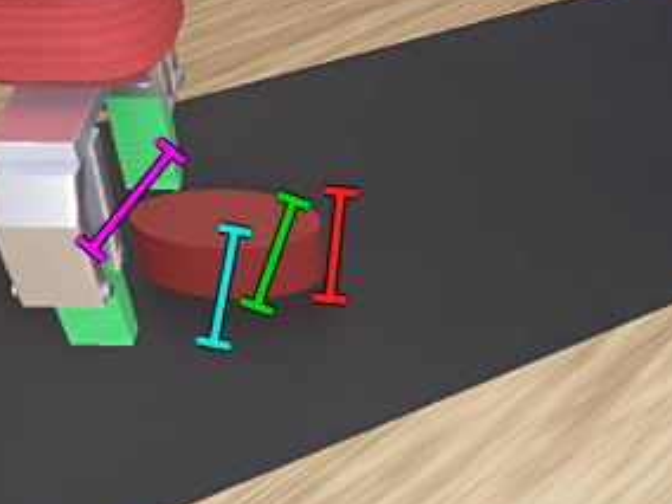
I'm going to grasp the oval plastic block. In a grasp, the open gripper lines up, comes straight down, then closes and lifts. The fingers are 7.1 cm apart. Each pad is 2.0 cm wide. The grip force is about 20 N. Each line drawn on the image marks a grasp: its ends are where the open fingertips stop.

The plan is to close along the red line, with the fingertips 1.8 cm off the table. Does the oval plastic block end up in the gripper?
No
